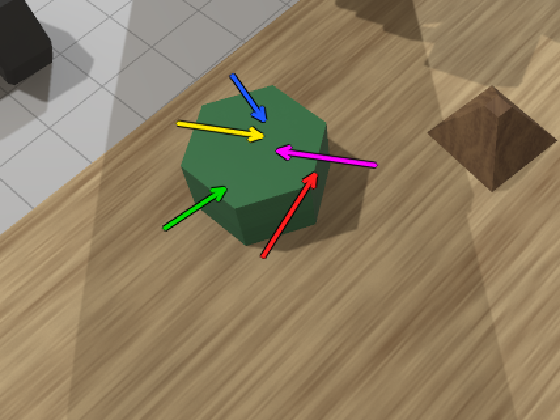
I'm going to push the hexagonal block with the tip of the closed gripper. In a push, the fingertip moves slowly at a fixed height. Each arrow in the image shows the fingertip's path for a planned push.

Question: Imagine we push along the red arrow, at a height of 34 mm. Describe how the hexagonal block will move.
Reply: It slides, and turns counterclockwise by about 30° (seen from above).
